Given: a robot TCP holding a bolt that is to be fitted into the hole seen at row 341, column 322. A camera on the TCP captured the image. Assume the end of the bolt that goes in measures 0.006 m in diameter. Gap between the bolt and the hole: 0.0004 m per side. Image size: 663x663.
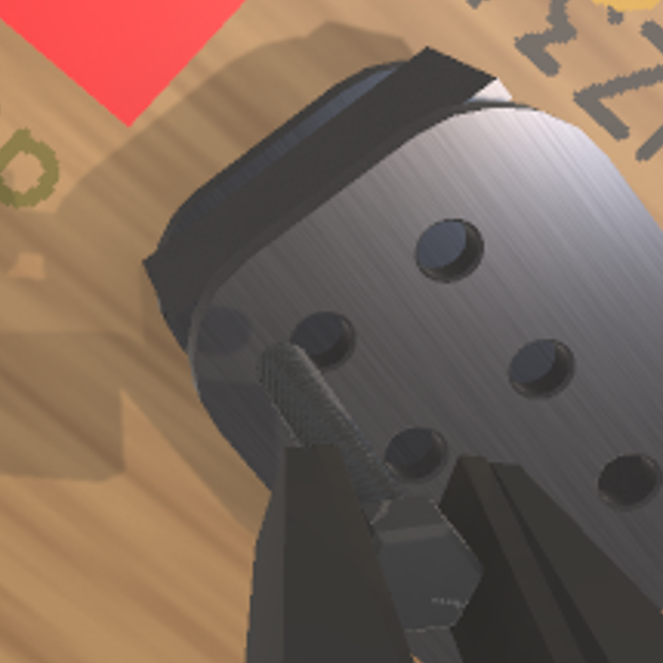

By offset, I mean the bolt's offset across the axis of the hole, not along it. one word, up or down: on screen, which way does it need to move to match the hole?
down
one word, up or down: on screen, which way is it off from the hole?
up
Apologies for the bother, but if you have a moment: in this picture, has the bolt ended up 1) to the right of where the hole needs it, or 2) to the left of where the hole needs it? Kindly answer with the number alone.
2
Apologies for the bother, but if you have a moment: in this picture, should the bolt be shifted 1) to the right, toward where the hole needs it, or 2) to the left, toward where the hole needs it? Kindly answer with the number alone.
1
